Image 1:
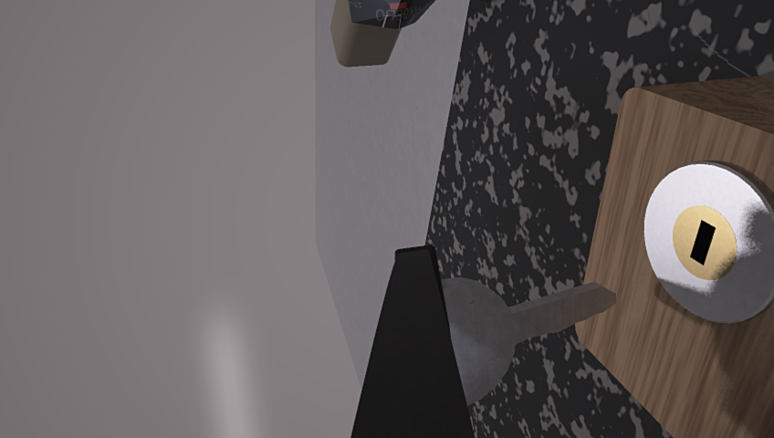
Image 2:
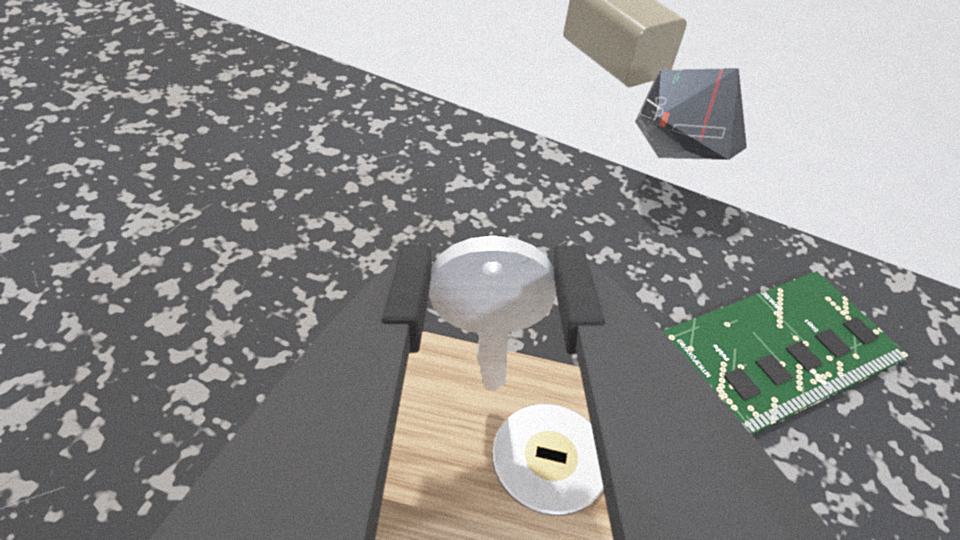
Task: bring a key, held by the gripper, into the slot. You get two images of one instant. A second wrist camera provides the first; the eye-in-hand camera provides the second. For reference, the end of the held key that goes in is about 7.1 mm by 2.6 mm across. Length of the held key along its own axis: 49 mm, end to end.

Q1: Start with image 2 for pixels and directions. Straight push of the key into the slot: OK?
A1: Not yet. Swing the key's back end 5° right, pivoting on its tip. Twist it 11° clockwise, as seen from its back end. Shift the key 18.3 mm right and 10.2 mm toward the camera. Then push it straight in.
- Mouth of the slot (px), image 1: [702, 242]
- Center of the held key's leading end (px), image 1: [611, 295]
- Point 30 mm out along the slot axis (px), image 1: [552, 272]
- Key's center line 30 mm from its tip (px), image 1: [477, 337]
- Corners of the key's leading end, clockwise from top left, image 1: [607, 288], [615, 293], [616, 303], [607, 298]
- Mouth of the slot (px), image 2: [551, 455]
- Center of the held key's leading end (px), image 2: [491, 385]
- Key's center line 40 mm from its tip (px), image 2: [492, 274]
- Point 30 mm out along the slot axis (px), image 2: [576, 386]
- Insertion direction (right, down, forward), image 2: [-0.09, 0.67, 0.73]
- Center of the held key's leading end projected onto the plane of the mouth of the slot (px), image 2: [488, 398]
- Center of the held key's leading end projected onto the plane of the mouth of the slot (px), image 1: [635, 290]

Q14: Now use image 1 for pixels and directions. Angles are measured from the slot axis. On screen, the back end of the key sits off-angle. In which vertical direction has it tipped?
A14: Down

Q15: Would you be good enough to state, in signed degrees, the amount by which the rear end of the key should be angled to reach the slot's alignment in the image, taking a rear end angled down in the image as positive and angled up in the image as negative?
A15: -4°
